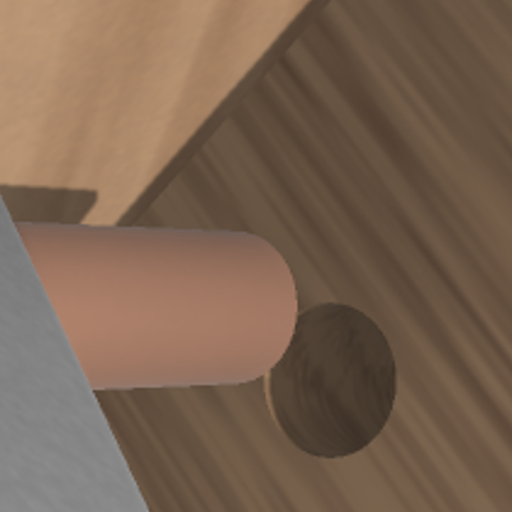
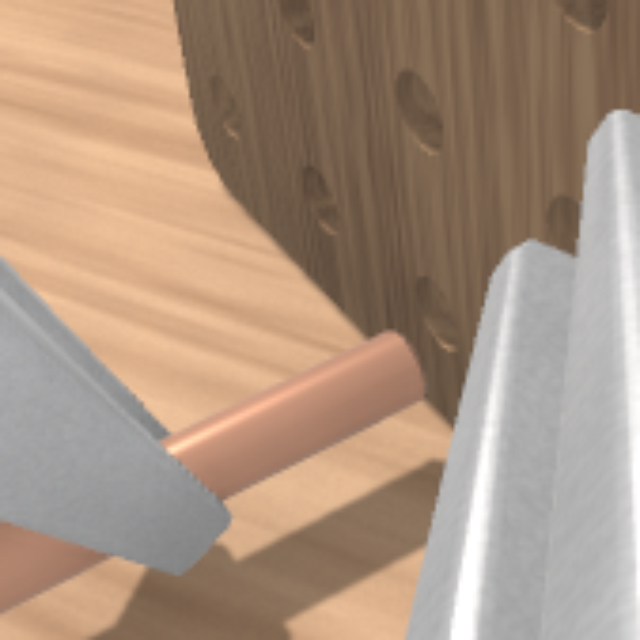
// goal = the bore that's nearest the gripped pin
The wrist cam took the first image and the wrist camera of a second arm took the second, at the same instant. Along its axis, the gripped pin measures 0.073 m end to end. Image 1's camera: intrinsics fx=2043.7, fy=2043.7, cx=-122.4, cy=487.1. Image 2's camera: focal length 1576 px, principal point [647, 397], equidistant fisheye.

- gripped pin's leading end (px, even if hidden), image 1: [240, 307]
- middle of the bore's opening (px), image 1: [328, 380]
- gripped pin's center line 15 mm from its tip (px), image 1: [75, 307]
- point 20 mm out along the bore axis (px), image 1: [113, 389]
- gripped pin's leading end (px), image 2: [409, 363]
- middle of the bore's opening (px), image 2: [437, 313]
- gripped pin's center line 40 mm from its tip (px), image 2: [96, 518]
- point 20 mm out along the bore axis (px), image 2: [283, 387]
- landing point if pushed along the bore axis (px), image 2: [439, 348]
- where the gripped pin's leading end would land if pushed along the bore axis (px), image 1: [281, 307]
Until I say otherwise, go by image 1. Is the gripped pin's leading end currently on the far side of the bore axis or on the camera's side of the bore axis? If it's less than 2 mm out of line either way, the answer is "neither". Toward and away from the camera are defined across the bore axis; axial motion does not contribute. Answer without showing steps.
far side
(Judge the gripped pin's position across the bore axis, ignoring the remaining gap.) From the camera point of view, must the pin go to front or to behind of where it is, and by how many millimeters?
To front, 3.3 mm
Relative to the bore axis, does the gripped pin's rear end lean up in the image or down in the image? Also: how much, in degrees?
0°
